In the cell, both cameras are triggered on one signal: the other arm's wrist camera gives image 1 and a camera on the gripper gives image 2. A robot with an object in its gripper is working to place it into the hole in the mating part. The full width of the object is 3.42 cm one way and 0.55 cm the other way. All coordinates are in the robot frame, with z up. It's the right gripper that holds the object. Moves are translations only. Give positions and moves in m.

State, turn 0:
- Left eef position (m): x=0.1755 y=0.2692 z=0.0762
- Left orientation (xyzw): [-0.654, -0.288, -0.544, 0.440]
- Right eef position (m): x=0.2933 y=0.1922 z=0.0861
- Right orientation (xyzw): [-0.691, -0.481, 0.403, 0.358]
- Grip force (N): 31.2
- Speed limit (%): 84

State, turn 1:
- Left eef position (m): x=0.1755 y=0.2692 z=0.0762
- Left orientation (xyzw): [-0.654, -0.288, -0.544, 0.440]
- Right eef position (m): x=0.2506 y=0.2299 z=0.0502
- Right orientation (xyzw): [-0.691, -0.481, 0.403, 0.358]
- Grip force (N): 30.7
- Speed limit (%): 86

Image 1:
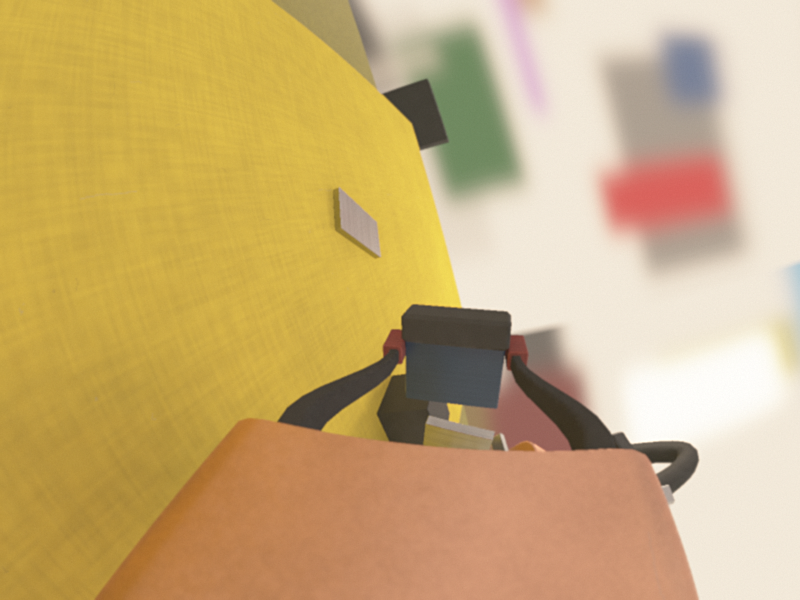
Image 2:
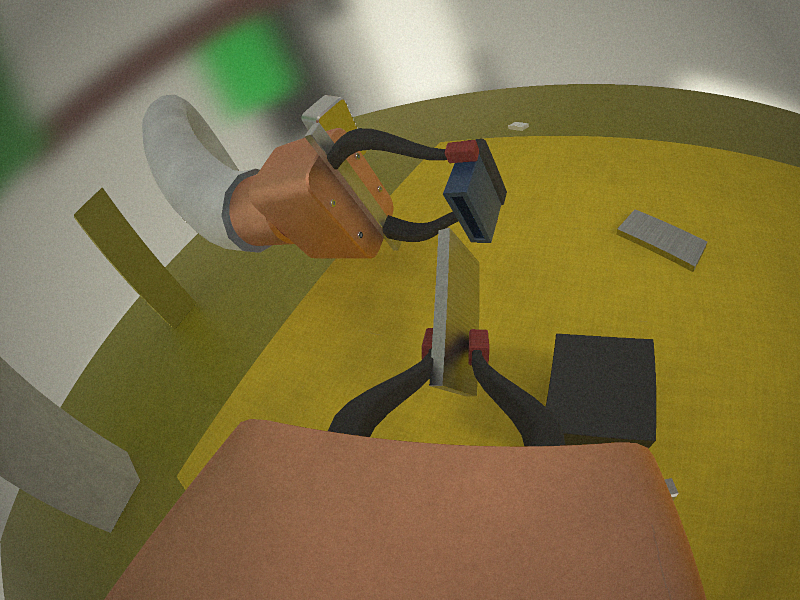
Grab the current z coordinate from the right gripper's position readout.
0.0502

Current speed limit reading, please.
86%

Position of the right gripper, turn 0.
x=0.2933 y=0.1922 z=0.0861
